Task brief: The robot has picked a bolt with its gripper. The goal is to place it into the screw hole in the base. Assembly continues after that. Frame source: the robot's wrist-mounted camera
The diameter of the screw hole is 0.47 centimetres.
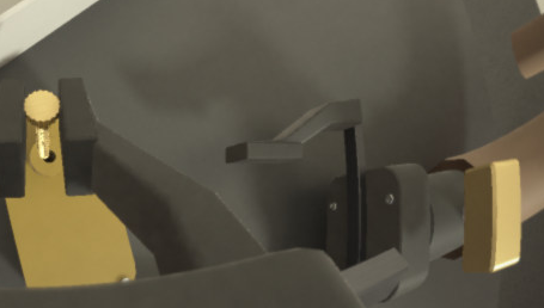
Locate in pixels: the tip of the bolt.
(43, 153)
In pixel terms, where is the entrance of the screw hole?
(49, 156)
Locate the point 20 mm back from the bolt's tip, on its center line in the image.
(42, 126)
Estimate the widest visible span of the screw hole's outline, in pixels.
14 px
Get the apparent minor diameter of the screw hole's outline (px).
13 px
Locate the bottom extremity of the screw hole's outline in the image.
(49, 163)
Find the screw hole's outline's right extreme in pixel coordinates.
(56, 156)
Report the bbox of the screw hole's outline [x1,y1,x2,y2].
[42, 149, 56, 163]
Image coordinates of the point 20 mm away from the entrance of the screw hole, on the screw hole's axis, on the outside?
(54, 148)
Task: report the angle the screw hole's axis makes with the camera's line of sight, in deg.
8°
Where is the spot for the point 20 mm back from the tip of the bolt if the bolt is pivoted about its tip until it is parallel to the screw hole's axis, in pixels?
(48, 144)
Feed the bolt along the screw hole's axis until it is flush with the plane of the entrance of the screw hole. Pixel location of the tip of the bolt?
(42, 155)
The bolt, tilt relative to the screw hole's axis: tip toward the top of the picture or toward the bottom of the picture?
down
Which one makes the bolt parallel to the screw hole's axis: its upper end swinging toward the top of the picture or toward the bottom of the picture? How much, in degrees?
down, 16°
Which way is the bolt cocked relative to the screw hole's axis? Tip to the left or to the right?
right
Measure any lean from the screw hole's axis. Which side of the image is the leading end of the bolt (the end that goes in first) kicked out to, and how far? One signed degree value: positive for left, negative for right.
-5°
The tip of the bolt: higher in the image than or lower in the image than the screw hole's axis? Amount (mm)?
higher, 0.4 mm
